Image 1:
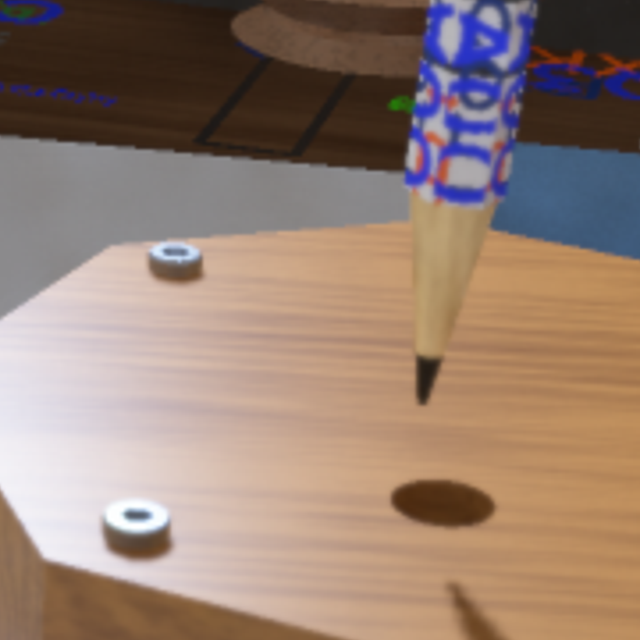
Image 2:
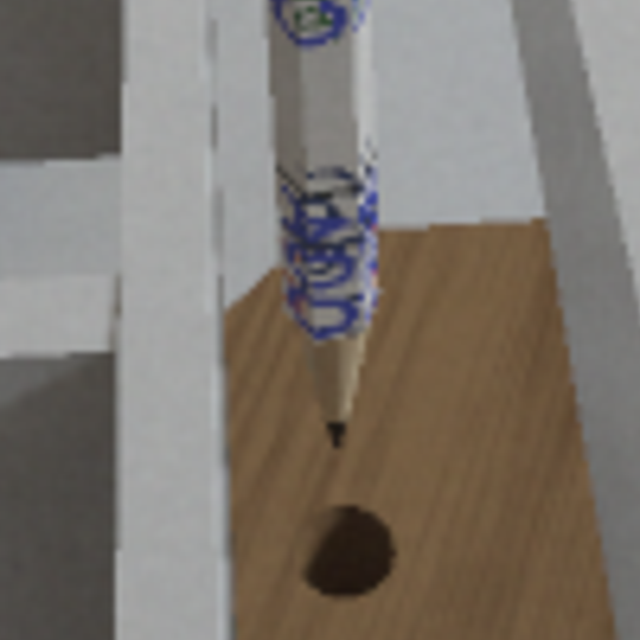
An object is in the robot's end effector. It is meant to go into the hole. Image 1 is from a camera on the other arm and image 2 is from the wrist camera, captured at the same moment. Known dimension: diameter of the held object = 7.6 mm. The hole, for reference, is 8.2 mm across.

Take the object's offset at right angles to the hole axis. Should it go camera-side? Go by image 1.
No.

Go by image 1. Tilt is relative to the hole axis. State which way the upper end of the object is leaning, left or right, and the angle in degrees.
Right, 3 degrees

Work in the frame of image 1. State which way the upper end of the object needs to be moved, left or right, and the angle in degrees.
Left, 3 degrees

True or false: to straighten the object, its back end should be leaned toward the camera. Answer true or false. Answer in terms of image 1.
true

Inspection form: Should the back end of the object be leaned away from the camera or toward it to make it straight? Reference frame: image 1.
The back end should be leaned 2° toward the camera.

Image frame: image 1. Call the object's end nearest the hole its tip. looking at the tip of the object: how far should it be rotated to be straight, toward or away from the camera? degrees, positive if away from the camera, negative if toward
+2°

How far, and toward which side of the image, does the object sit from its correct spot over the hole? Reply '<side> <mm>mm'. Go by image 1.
left 2mm

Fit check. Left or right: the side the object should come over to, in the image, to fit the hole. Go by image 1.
Right
